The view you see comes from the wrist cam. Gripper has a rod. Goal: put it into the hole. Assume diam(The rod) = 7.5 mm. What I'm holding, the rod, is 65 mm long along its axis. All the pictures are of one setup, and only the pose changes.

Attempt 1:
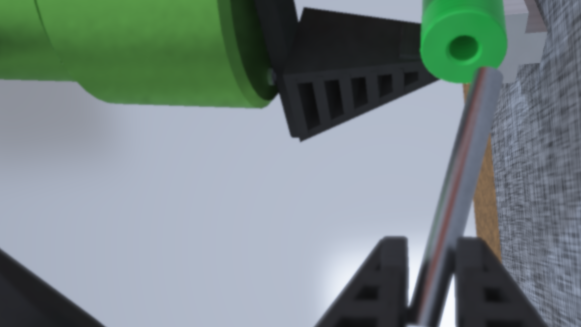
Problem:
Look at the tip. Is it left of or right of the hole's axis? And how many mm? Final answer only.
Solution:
right, 5.7 mm

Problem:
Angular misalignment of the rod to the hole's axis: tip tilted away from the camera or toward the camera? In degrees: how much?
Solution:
toward, 12.8°

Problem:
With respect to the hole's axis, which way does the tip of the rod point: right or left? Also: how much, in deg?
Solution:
right, 15.4°
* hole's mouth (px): (463, 50)
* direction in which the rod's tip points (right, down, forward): [0.27, -0.91, 0.30]

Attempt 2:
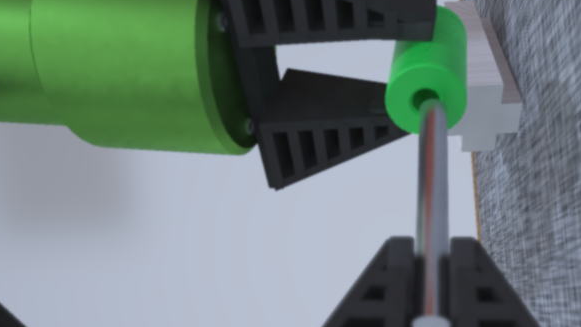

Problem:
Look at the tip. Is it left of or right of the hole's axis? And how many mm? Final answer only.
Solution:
right, 2.2 mm

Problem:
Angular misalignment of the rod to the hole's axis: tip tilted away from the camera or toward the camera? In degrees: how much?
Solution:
toward, 6.9°

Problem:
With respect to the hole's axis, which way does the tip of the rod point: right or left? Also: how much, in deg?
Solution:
left, 2.4°
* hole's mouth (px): (425, 102)
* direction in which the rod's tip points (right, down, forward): [0.05, -0.81, 0.58]

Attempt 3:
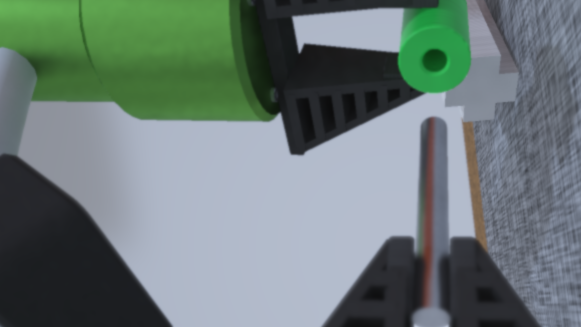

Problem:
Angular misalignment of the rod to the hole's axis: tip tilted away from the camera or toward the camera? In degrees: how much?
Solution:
0.0°

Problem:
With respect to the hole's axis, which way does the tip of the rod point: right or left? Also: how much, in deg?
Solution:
0.0°
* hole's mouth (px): (434, 62)
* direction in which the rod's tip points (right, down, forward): [0.06, -0.73, 0.68]
